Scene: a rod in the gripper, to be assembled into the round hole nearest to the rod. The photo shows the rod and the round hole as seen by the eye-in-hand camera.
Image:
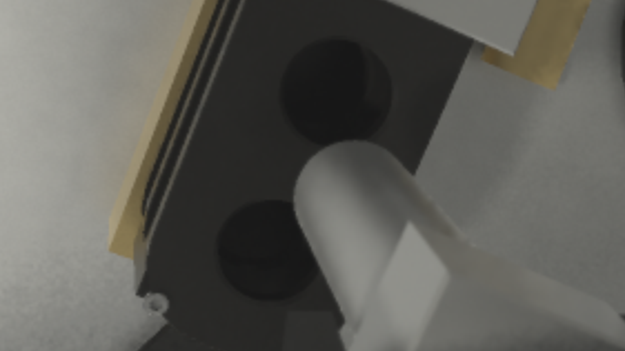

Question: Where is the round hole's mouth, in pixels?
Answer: [339, 95]

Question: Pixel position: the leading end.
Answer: [352, 198]

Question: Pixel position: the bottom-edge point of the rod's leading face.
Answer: [348, 254]

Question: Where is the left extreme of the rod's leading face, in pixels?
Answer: [294, 197]

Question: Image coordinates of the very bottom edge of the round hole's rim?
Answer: [336, 149]

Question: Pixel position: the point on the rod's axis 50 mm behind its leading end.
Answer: [424, 305]

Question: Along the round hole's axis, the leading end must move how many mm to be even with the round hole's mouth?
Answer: Hard to tell when looking along the axis: about 31 to 55 mm. A side view would settle it.

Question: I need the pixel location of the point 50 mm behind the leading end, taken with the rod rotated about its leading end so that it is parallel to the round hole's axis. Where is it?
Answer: [425, 305]

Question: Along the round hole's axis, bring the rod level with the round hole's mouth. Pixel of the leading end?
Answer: [319, 149]

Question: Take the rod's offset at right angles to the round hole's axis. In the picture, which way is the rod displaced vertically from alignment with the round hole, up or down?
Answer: Down
